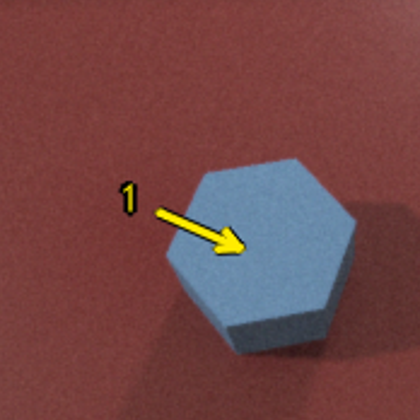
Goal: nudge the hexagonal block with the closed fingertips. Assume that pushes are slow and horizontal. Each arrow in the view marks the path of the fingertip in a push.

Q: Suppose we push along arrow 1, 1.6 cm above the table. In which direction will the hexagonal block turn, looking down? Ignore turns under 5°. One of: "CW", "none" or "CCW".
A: none
